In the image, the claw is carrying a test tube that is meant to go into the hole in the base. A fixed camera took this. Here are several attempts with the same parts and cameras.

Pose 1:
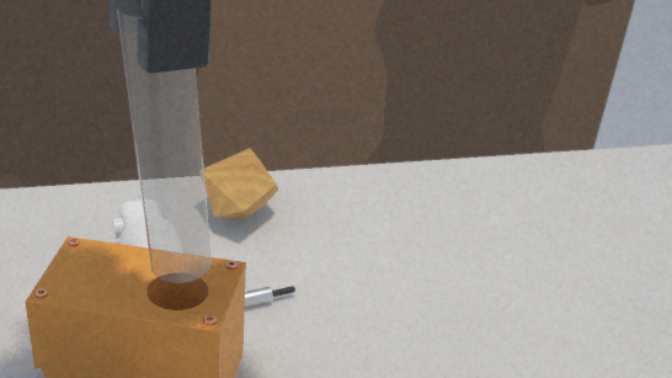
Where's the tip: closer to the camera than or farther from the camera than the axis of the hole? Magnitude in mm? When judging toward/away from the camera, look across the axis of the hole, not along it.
Farther, 0.7 mm
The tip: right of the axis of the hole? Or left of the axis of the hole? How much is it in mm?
Right, 1.9 mm
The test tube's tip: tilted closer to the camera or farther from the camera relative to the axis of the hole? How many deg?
Farther, 1°
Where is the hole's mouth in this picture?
x=177, y=290
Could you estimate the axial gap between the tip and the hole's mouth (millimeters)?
12.8 mm

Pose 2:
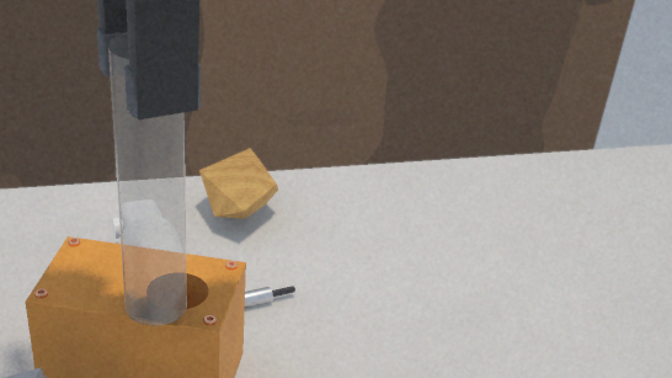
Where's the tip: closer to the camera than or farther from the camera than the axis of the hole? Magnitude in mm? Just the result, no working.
Closer, 15.2 mm
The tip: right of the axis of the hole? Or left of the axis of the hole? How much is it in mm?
Left, 9.5 mm
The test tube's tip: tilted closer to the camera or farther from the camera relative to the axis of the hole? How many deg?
0°
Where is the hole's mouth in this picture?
x=177, y=290
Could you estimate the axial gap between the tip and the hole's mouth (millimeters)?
3.0 mm

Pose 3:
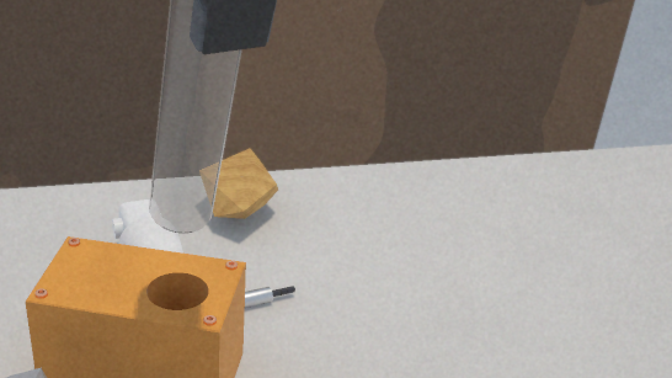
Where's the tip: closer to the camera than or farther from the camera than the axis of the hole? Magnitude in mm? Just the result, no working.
Farther, 0.2 mm
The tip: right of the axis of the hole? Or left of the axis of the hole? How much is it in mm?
Right, 1.9 mm
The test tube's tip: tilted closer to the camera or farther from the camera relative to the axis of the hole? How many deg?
Farther, 16°
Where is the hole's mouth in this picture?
x=177, y=290
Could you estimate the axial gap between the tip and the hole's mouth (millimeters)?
41.2 mm

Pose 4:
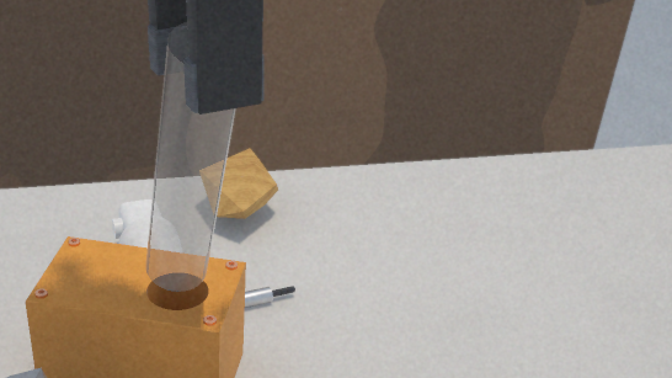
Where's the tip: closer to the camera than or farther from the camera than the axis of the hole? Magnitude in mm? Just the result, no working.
Closer, 3.8 mm
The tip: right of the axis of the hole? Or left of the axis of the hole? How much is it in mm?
Left, 0.4 mm
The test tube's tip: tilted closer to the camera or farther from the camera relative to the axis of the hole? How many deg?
Farther, 15°
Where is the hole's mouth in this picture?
x=177, y=290
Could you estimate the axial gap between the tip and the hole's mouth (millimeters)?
14.7 mm

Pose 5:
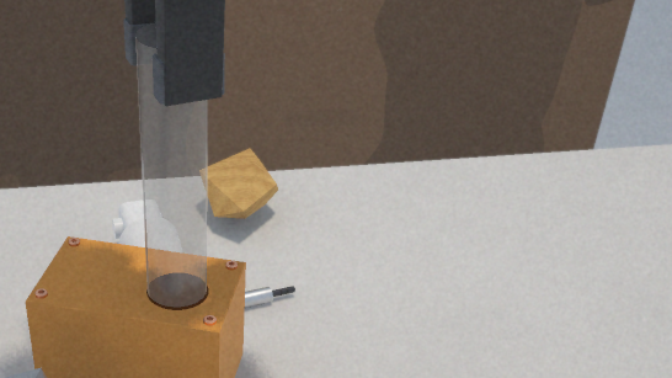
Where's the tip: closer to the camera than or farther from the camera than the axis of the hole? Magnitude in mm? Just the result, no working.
Farther, 0.2 mm
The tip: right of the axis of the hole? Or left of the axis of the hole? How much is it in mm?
Left, 0.3 mm
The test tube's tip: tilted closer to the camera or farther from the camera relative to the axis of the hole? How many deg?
0°
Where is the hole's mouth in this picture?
x=177, y=290
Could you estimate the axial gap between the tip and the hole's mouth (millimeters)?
0.2 mm

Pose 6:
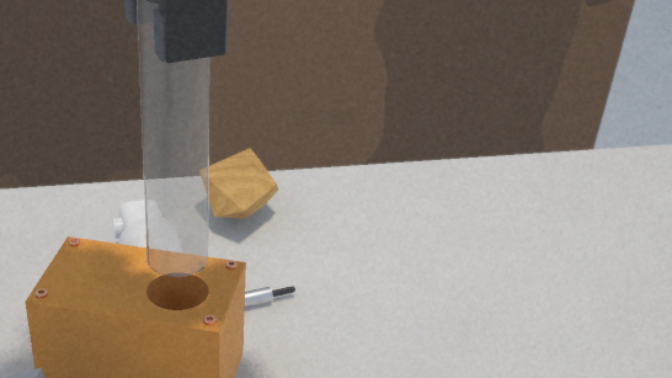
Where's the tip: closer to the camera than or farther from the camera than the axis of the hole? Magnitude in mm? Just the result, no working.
Closer, 0.1 mm
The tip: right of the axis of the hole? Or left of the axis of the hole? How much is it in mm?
Right, 0.3 mm
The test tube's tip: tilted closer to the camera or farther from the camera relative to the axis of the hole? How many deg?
0°
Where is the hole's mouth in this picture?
x=177, y=290
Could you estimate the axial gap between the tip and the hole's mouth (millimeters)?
16.3 mm

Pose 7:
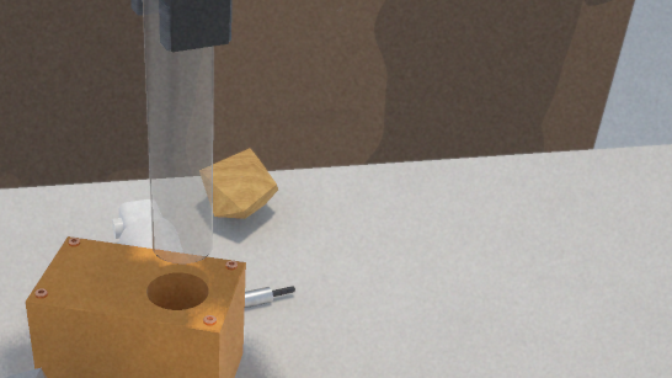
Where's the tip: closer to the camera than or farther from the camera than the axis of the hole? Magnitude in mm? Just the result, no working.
Farther, 8.9 mm
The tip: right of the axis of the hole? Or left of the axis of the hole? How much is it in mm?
Right, 2.5 mm
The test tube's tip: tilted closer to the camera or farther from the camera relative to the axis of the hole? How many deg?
0°
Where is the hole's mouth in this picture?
x=177, y=290
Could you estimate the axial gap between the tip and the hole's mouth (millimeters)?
16.5 mm

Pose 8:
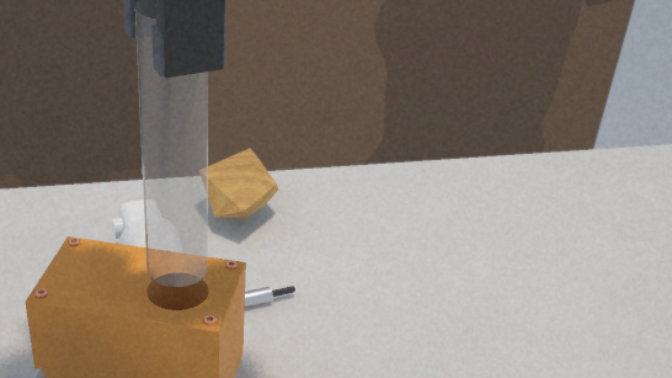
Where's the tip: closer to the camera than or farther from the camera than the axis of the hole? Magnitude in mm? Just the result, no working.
0.0 mm
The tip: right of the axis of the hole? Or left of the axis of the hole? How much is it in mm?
0.0 mm
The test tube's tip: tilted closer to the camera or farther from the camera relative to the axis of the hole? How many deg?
0°
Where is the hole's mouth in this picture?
x=177, y=290
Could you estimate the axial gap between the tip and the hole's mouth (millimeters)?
10.9 mm
